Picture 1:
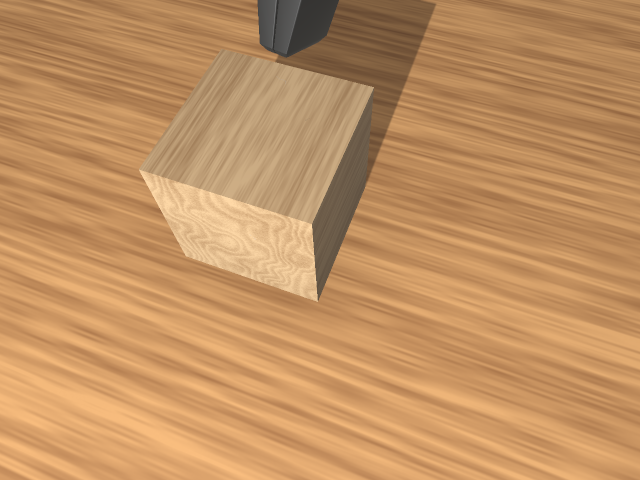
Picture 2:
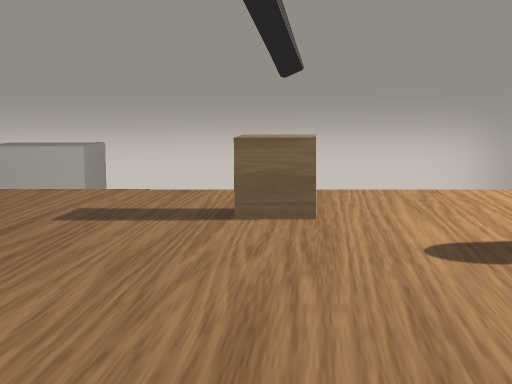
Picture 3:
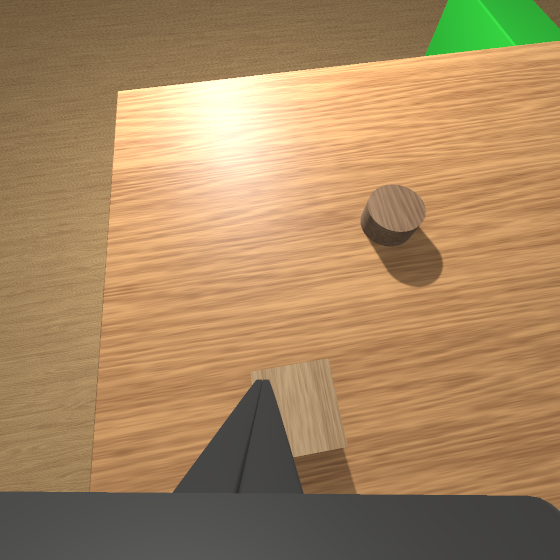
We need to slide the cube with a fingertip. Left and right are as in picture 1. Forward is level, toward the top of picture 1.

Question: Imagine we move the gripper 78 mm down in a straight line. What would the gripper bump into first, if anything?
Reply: The cube
